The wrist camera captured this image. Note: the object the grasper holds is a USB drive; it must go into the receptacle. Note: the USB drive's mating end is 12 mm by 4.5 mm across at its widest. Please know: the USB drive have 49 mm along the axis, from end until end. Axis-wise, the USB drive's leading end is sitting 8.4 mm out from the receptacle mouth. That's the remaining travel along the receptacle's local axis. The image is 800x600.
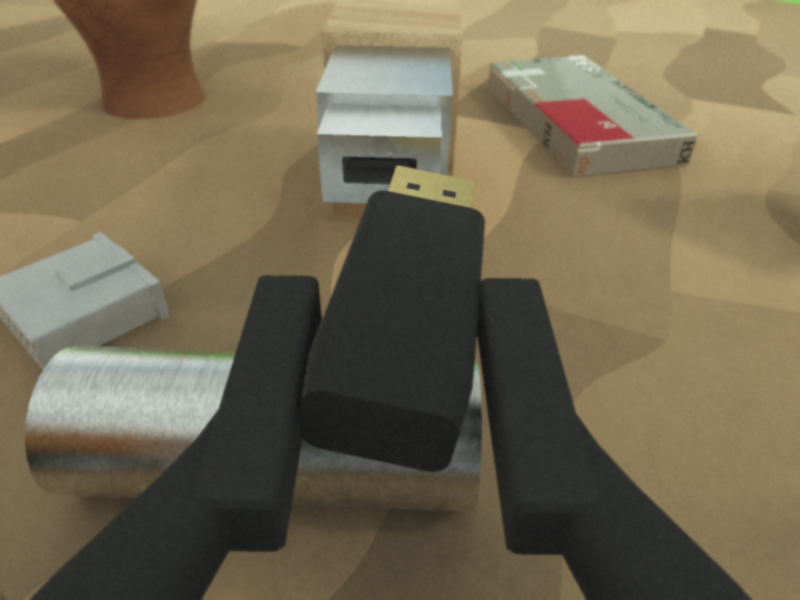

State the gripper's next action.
Swing the USB drive's tail end 6.0° right, pivoting on its tip. Twist it 7.7° counterclockwise, as seen from its tail end. Move the USB drive 8.7 mm left and 2.5 mm to the far side. Then guide it straight in.
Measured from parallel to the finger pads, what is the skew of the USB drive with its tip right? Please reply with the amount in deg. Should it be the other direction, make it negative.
8.1
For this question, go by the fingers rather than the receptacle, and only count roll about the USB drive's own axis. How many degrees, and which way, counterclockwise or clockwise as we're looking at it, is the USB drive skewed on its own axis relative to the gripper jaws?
7.7 degrees clockwise
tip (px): [432, 185]
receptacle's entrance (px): [379, 170]
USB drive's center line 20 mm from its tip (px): [416, 258]
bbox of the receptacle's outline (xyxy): [341, 156, 417, 185]
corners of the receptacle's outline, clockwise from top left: [341, 156], [417, 158], [416, 185], [343, 183]
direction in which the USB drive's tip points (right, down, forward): [0.15, -0.61, 0.78]
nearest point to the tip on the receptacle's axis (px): [376, 195]
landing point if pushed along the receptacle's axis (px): [432, 160]
